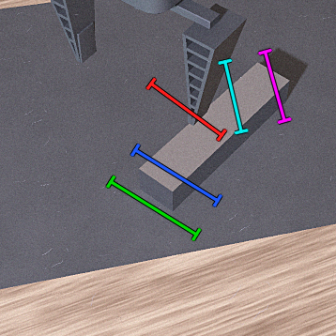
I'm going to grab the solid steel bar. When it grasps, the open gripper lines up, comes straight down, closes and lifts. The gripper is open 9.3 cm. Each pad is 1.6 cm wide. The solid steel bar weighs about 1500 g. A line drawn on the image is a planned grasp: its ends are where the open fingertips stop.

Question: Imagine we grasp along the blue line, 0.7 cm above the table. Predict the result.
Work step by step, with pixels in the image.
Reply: Open fingertips: [135, 150] and [217, 200]
Way in: clear.
The fingers overlap it by 2.2 cm from their tips.
Width at the pads: 3.8 cm
Once gripped, the pads press on it head-on.
Weight: about 1500 g
Center of mass: [217, 132], 5.8 cm horizontally from the middle of where it's gripped
That's more twist than the pads can resist.
Answer: It swings in the fingers, since they grip too far from its center of mass.
